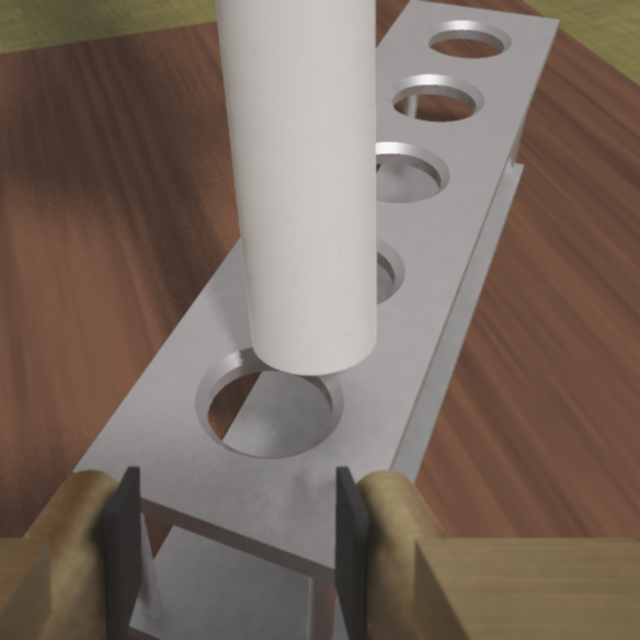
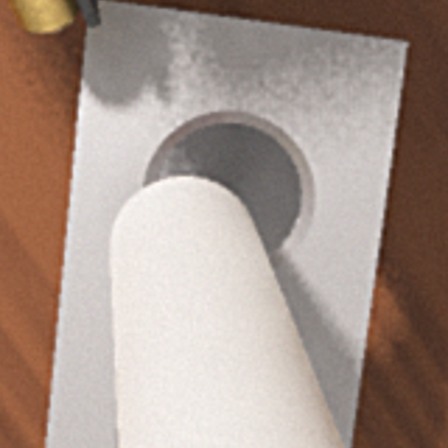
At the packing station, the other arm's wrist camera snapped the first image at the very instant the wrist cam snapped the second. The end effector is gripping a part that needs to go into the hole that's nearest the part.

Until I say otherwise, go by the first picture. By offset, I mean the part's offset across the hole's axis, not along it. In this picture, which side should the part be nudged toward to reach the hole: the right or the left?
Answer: It should be nudged toward the left.
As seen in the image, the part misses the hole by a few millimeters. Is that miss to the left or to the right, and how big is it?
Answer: To the right, 8.1 mm
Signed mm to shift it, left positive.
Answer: 8.1 mm
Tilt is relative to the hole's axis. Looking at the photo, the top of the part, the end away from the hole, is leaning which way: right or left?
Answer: left
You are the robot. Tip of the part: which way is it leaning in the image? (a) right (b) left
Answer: a
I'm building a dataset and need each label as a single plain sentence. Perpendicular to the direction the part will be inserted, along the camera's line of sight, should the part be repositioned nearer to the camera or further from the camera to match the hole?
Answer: It should be repositioned nearer to the camera.
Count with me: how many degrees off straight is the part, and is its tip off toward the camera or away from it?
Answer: 10 degrees, toward the camera.
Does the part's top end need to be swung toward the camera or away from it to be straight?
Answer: The top end needs to be swung toward the camera.
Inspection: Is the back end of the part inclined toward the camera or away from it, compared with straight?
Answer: The back end is inclined 10° away from the camera.
